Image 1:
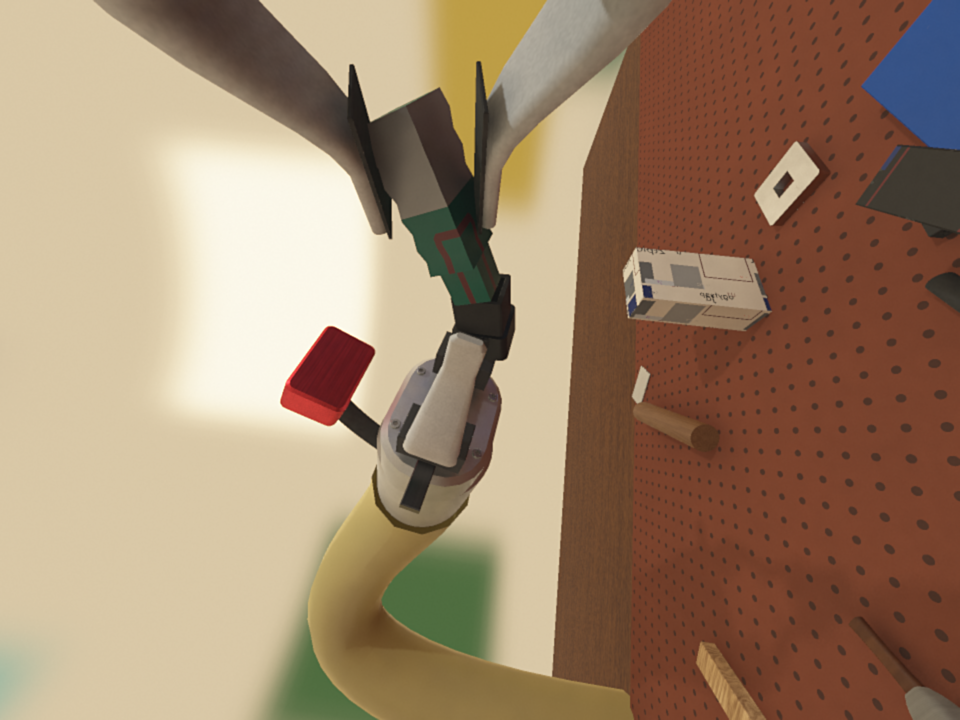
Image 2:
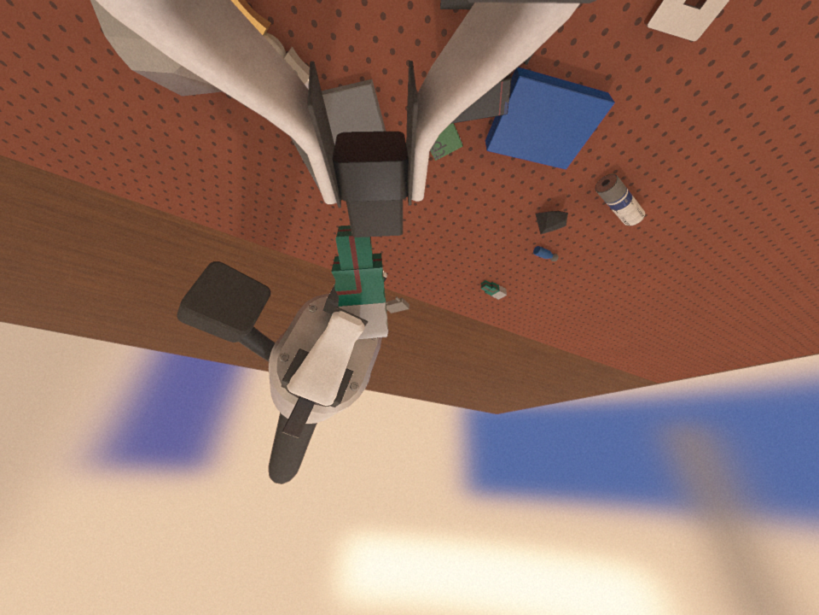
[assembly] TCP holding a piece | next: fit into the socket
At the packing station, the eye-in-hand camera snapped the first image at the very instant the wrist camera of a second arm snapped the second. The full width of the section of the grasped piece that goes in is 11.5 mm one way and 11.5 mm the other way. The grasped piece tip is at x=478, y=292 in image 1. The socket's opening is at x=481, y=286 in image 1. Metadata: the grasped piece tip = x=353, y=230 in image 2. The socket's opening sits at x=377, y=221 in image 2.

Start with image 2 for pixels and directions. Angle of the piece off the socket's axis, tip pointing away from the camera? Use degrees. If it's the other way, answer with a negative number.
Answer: 16
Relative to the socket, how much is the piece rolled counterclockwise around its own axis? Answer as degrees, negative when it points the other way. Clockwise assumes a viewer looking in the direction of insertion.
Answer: -2
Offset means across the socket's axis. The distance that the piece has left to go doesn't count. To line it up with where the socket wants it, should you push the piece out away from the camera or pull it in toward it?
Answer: Pull in
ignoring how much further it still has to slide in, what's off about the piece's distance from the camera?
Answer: it's too far
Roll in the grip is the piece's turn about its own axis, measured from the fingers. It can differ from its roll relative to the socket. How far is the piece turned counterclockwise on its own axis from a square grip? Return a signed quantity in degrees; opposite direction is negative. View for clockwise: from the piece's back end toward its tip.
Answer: -24
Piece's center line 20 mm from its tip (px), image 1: x=451, y=228
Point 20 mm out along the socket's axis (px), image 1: x=475, y=226
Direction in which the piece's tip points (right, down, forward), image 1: [0.34, 0.69, 0.64]
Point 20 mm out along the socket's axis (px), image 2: x=381, y=264
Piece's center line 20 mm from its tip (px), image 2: x=360, y=279
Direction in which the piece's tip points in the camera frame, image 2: [-0.02, -0.81, -0.58]
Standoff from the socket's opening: 4.5 mm
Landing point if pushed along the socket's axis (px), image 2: x=351, y=219
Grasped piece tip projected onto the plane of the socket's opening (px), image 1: x=479, y=304
